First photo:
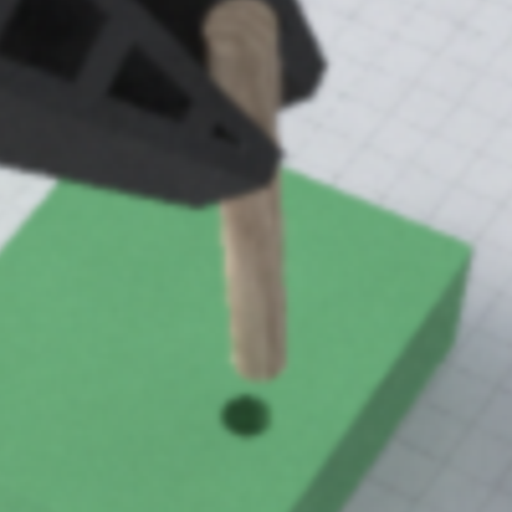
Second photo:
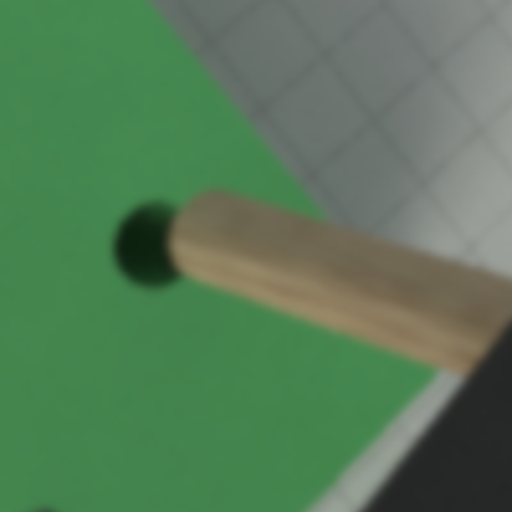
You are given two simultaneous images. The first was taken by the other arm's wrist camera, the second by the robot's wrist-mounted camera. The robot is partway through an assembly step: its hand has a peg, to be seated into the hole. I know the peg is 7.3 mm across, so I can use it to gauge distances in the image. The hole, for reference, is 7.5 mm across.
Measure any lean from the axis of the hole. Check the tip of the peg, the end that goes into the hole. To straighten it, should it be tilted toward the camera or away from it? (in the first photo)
Toward the camera

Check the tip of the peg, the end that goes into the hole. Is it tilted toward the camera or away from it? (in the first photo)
Away from it
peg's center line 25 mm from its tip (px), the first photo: (255, 269)
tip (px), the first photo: (260, 358)

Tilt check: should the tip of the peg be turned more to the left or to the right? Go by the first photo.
left

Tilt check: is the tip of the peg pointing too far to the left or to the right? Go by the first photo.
right
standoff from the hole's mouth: 13.0 mm
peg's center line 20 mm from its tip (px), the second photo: (343, 278)
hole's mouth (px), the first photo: (247, 415)
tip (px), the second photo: (211, 234)
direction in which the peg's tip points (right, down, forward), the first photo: [0.15, 0.35, 0.92]
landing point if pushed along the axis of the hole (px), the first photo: (255, 417)
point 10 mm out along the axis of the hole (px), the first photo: (250, 371)
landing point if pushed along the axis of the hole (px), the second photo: (162, 232)
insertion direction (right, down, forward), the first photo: [0.05, 0.56, 0.83]
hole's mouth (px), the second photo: (155, 244)
